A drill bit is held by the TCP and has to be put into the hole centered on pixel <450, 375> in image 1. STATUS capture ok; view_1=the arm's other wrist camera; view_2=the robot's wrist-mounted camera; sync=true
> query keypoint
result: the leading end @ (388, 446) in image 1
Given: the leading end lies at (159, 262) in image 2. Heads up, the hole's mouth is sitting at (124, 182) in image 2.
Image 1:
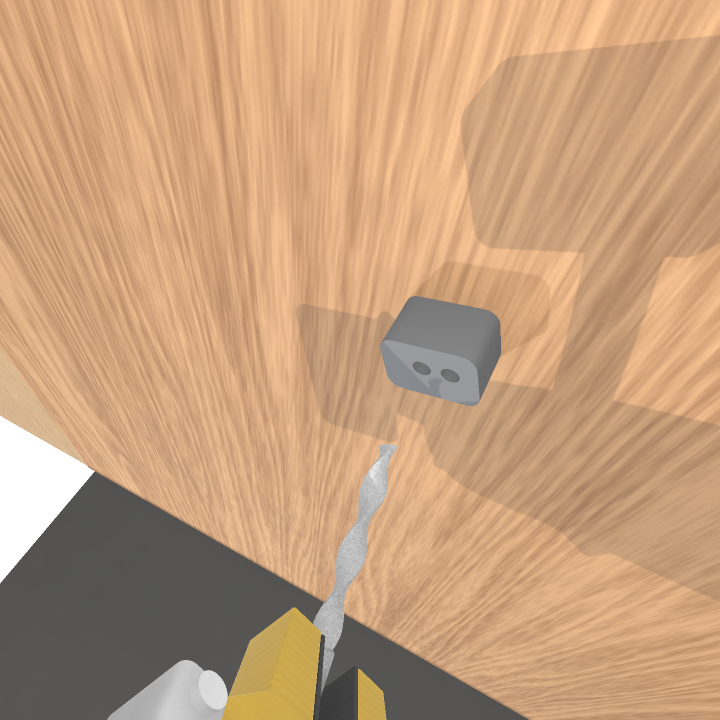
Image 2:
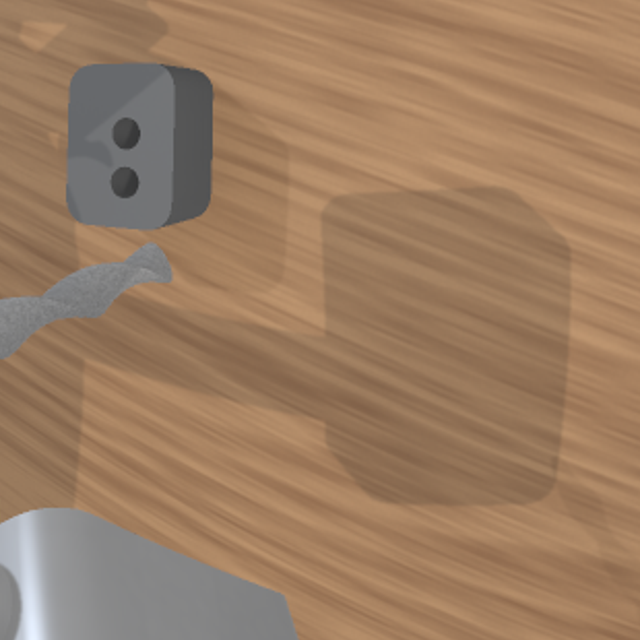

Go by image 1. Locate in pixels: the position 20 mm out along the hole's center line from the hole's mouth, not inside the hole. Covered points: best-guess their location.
(422, 431)
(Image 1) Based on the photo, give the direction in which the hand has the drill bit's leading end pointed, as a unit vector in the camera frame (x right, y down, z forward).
[0.32, -0.82, 0.47]
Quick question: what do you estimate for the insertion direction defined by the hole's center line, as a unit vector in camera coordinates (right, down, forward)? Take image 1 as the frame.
[0.45, -0.72, 0.53]
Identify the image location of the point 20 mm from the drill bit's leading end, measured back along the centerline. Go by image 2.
(44, 311)
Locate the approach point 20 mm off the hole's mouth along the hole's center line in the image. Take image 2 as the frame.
(65, 190)
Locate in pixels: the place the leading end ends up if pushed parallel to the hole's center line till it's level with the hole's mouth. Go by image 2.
(266, 221)
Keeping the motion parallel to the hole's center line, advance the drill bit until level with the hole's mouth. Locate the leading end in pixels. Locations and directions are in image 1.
(461, 311)
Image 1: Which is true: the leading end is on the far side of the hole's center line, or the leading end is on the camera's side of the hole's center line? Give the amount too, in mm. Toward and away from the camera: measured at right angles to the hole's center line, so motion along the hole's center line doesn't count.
camera's side, 27 mm
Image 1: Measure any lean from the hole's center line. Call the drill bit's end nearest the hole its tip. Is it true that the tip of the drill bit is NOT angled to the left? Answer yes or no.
no
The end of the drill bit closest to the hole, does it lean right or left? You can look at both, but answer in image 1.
It leans left.
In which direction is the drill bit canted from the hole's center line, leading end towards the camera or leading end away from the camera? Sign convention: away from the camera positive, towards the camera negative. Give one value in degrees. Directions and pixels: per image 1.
-5
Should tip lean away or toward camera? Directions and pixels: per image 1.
away
